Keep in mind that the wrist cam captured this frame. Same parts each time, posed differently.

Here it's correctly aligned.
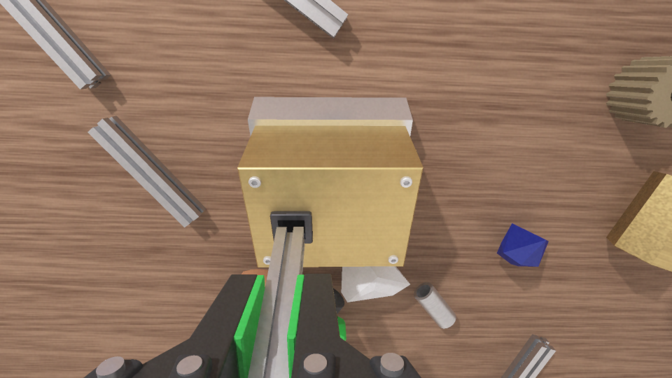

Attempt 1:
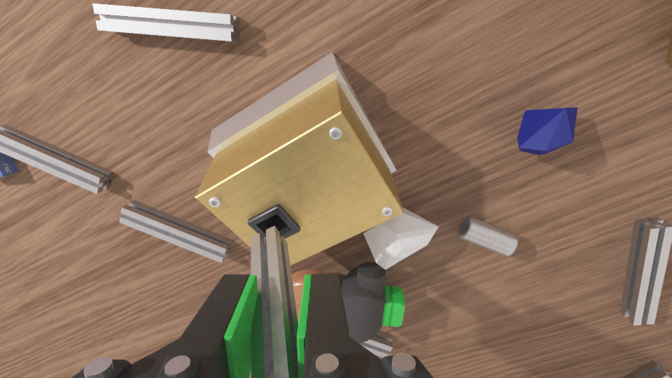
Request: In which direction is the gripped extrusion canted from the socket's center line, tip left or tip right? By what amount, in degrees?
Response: left, 8.6°

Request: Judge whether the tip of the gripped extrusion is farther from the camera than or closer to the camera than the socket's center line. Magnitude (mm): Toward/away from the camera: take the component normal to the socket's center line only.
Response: closer, 1.0 mm

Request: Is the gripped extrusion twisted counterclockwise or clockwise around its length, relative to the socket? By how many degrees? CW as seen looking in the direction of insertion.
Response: clockwise, 8.1°

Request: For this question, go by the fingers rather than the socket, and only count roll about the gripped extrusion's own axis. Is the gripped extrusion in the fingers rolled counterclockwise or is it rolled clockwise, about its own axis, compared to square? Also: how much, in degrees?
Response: counterclockwise, 23.5°

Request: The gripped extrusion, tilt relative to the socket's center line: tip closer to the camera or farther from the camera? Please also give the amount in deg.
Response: farther, 3.8°

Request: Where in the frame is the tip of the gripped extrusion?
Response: [269, 239]

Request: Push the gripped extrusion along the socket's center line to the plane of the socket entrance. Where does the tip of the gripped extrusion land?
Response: [271, 225]

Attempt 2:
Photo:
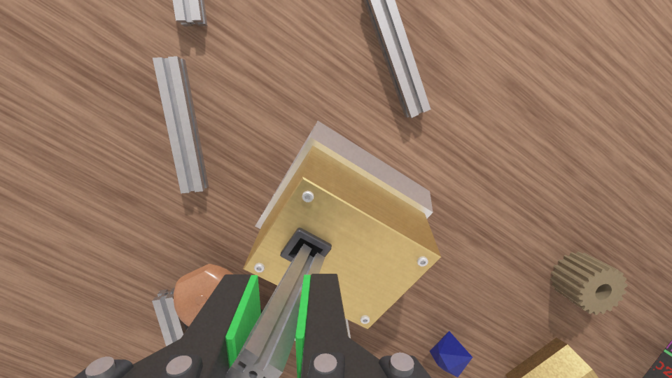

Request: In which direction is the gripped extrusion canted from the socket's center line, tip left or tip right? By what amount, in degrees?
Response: right, 7.4°

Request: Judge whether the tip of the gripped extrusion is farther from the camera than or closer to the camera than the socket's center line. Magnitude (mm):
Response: farther, 1.9 mm

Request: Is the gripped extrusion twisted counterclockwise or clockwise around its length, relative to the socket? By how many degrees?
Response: counterclockwise, 0.1°

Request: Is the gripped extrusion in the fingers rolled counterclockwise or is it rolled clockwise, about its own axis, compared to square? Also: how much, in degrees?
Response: clockwise, 33.4°

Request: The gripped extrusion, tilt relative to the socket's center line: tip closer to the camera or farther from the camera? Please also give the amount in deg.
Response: farther, 12.4°

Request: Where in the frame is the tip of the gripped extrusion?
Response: [307, 259]

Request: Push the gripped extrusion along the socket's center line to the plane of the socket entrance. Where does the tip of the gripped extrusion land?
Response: [308, 256]
